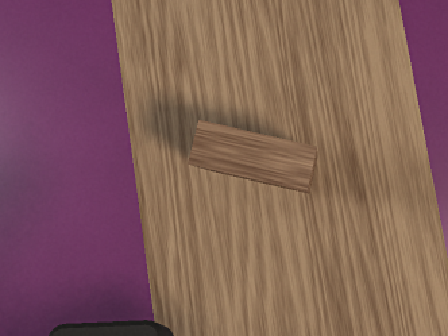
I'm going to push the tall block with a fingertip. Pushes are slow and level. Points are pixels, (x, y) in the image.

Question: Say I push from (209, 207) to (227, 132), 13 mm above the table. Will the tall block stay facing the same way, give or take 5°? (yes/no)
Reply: no
